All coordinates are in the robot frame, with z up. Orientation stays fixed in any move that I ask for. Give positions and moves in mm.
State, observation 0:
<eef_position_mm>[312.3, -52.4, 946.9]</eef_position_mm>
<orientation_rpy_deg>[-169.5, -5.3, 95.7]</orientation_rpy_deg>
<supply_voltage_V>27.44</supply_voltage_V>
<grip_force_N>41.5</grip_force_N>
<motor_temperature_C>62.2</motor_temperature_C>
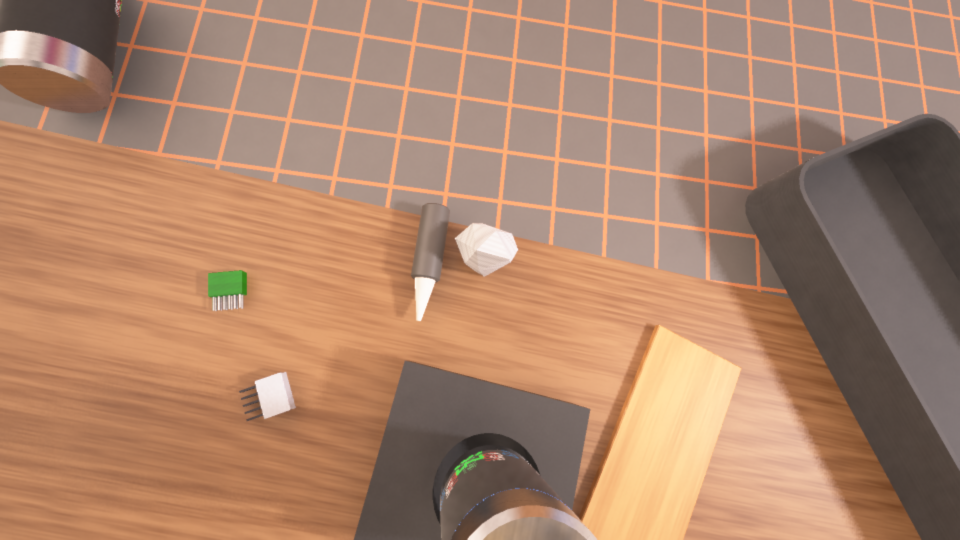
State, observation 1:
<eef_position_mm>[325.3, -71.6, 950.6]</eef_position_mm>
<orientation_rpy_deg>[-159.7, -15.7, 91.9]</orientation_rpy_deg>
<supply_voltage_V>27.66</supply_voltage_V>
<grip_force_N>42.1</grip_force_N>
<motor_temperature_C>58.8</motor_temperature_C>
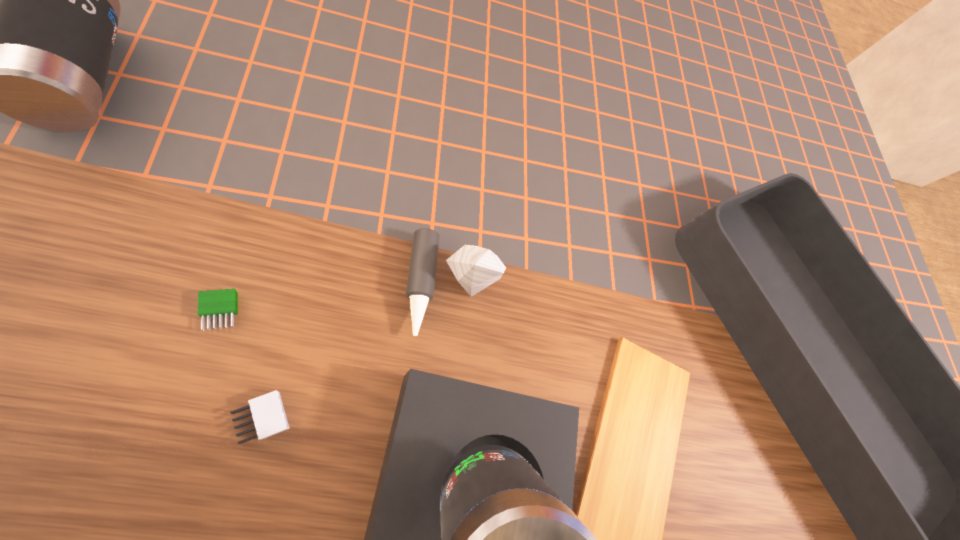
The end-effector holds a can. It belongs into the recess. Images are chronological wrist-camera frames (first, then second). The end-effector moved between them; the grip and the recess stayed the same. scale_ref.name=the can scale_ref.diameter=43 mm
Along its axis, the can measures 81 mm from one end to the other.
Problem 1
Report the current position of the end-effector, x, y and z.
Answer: [325.3, -71.6, 950.6]
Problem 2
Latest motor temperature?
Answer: 58.8 C
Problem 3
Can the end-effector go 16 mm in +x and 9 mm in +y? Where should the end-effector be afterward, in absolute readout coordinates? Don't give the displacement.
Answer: [341.3, -62.6, 950.6]
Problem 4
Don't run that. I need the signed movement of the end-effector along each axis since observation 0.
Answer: [13.0, -19.2, 3.7]
